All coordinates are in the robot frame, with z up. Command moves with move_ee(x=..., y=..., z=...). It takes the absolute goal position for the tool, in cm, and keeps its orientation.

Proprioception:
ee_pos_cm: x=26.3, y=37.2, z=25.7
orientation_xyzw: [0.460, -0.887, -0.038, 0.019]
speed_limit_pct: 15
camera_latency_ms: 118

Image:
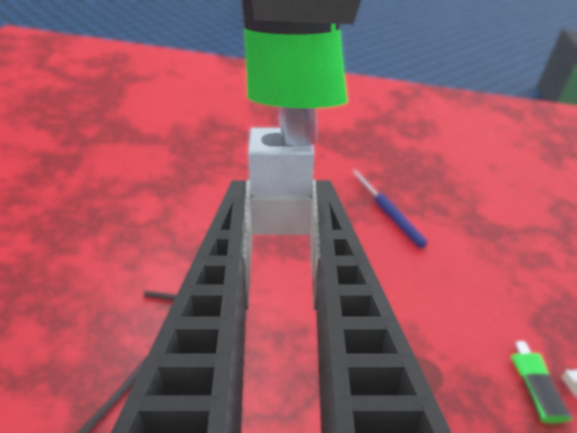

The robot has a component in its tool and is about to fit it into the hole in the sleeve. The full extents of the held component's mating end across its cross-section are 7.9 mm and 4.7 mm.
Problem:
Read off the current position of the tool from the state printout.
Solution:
x=26.3, y=37.2, z=25.7
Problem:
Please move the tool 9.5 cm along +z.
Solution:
move_ee(x=26.3, y=37.2, z=35.2)
